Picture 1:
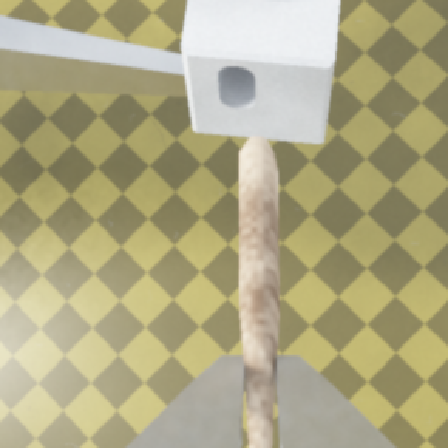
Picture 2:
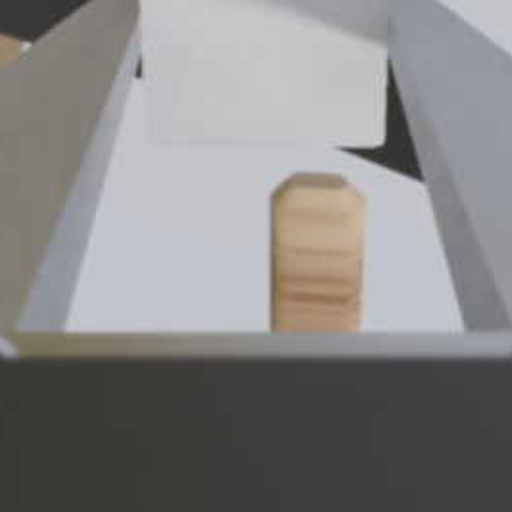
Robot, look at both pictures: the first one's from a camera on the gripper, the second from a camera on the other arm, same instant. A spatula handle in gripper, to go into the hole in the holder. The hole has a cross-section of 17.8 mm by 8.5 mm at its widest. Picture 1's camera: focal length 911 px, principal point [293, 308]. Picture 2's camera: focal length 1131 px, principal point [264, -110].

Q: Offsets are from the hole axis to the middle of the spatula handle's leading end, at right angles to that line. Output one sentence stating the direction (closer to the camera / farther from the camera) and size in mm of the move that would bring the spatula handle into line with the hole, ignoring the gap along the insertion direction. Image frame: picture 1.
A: Move it 4.3 mm farther from the camera.
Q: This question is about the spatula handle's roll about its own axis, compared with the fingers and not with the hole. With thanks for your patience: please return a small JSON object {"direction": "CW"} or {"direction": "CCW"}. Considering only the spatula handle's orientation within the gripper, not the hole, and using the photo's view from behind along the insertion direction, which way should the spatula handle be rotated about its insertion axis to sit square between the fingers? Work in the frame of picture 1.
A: {"direction": "CW"}
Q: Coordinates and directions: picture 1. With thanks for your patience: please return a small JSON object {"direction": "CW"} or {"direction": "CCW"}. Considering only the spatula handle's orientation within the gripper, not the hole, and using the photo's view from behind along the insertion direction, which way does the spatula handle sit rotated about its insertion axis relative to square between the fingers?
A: {"direction": "CCW"}
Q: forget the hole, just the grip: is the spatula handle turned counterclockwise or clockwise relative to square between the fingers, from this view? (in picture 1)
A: counterclockwise
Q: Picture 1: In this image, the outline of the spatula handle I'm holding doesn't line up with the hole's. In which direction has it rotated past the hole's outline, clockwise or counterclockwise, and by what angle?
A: Counterclockwise, 6°.
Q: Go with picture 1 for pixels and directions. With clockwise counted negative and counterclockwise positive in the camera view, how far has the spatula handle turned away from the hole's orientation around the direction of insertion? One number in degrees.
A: +6°
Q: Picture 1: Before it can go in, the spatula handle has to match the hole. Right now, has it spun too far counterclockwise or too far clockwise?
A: counterclockwise
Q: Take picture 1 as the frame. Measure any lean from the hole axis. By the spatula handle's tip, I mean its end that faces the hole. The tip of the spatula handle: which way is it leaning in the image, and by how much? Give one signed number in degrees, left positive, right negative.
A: 6°
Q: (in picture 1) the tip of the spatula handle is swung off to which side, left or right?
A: left
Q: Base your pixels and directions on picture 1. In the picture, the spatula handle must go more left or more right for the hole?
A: More left
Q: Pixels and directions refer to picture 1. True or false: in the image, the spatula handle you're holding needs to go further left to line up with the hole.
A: True
